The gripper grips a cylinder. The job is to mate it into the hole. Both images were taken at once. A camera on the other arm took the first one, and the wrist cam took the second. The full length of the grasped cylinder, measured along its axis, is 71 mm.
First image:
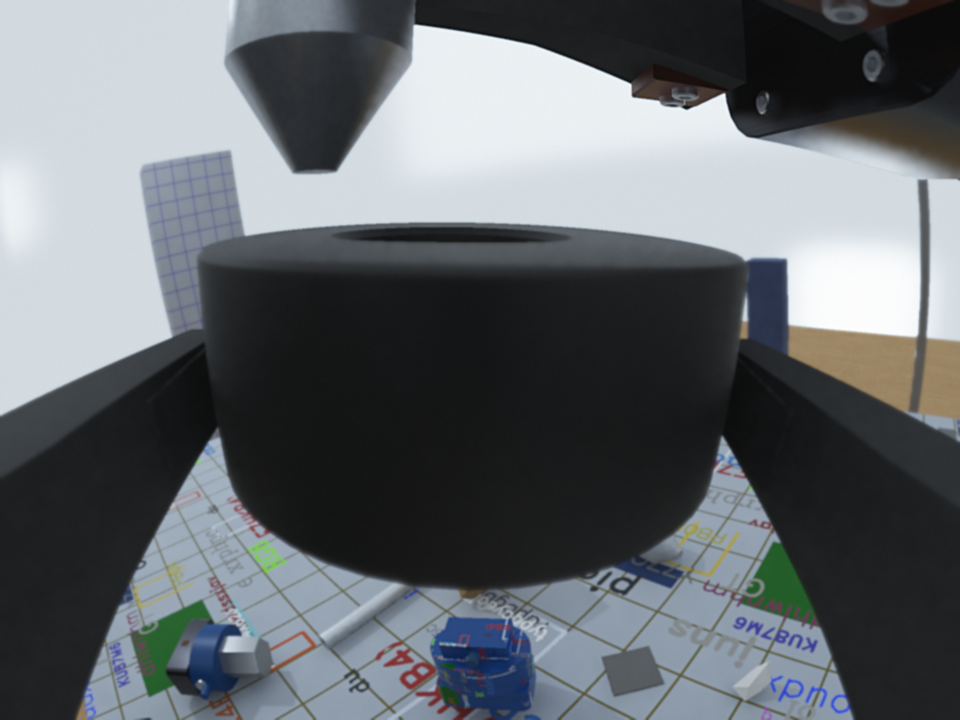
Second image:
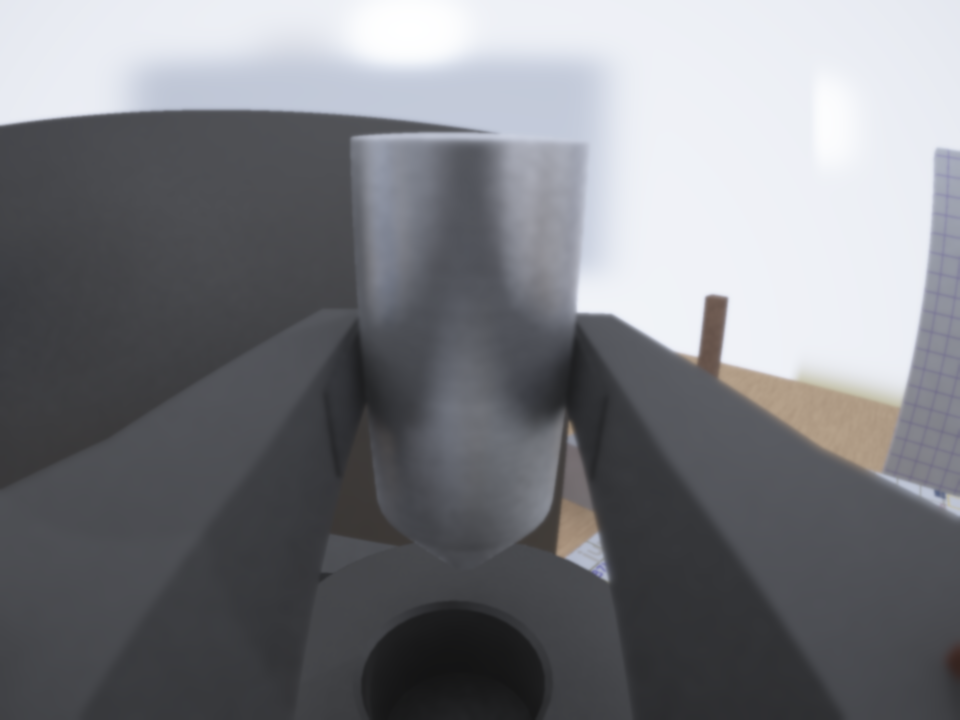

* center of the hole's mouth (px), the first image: (451, 233)

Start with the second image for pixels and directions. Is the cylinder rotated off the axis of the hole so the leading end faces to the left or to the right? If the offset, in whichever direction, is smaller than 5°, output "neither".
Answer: neither
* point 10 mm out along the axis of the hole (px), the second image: (448, 649)
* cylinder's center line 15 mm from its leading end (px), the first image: (317, 77)
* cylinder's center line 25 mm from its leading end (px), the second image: (465, 450)
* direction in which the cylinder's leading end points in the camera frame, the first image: [-0.02, 0.96, 0.27]
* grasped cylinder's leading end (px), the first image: (314, 172)

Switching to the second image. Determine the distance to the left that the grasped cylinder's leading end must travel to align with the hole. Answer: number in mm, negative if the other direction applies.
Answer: +3.9

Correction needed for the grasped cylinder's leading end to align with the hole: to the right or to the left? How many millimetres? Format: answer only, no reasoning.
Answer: 3.9 mm left
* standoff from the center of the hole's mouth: 9.3 mm
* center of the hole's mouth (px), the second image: (452, 677)

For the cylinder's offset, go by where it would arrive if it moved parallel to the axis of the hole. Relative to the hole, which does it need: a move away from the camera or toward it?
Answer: toward

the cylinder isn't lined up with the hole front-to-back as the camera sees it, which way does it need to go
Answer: forward, toward the camera
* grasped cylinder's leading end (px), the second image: (464, 556)
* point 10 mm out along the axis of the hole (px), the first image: (452, 163)
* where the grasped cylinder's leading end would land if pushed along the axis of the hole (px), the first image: (315, 233)
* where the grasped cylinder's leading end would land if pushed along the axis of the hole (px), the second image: (465, 586)
